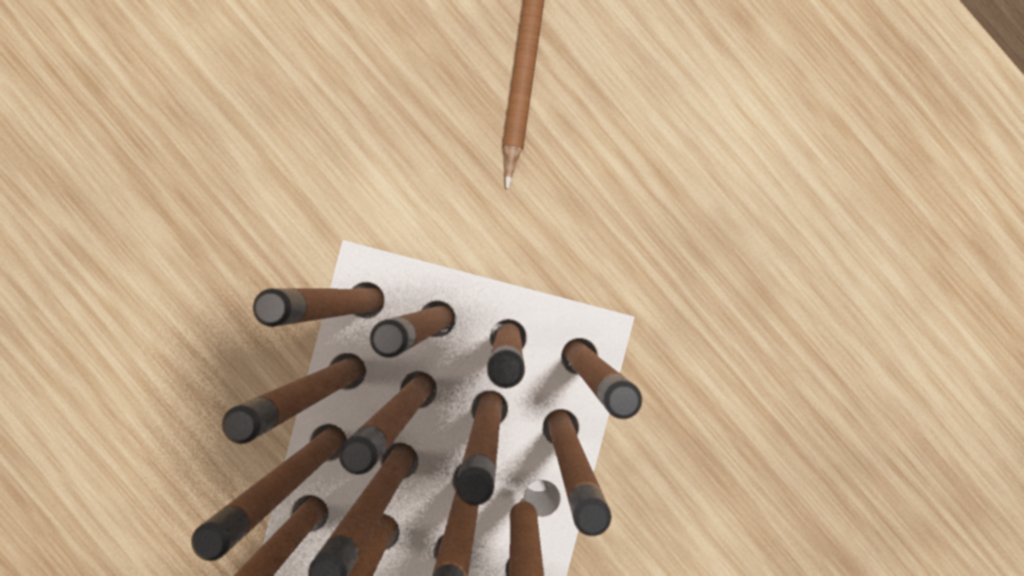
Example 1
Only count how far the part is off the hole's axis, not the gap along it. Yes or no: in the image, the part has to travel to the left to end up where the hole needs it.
No
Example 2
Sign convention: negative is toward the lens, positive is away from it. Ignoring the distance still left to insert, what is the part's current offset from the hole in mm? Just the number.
-5.8
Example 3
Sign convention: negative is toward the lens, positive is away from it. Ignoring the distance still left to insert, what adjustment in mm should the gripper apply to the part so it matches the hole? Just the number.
5.8
